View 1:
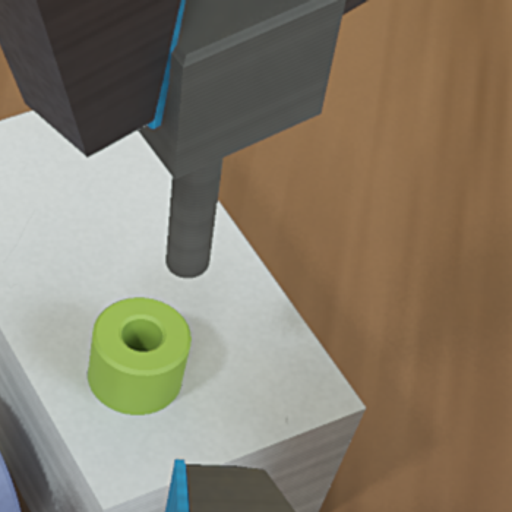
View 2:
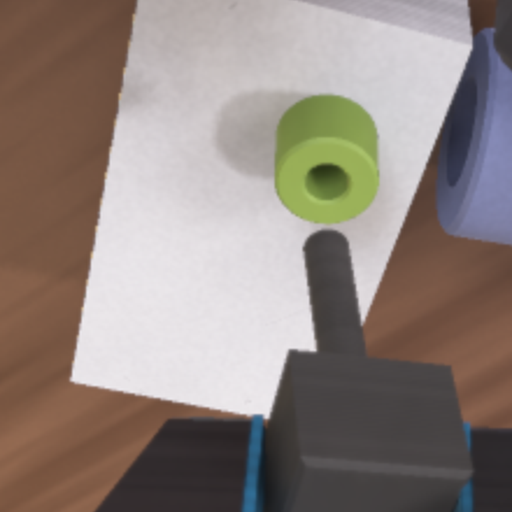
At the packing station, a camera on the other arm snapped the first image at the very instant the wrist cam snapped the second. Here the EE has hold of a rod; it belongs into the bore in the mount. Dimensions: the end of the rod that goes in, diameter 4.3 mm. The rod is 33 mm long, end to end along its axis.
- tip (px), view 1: (187, 262)
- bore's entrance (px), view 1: (142, 333)
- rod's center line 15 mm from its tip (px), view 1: (198, 149)
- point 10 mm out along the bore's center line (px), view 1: (153, 269)
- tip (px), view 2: (325, 245)
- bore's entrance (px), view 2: (326, 184)
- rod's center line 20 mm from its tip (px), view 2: (348, 402)
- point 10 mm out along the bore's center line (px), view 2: (326, 248)
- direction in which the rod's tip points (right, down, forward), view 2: [-0.10, -0.78, 0.61]
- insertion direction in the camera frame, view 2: [0.00, -0.78, 0.62]
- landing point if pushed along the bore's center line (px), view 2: (325, 151)
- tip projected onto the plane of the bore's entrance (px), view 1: (168, 355)

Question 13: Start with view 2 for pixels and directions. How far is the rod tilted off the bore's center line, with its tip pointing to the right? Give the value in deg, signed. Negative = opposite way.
-6

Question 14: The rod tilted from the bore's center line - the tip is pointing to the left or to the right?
left

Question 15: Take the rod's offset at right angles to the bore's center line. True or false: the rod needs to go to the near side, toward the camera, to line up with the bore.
False

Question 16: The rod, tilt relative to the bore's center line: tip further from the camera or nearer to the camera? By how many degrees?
1 degree nearer

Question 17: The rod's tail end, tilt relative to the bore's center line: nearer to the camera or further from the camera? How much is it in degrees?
1 degree further

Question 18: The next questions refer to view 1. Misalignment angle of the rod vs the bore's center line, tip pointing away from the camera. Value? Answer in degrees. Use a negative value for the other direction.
4

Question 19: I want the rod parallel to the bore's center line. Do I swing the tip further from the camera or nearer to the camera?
nearer
